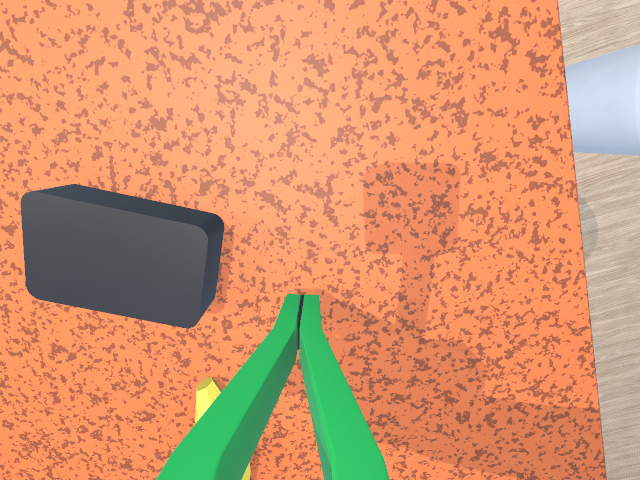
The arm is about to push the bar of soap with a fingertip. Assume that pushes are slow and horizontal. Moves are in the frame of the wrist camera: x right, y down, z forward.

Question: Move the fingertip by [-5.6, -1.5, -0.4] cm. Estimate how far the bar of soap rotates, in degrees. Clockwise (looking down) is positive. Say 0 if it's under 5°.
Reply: 0
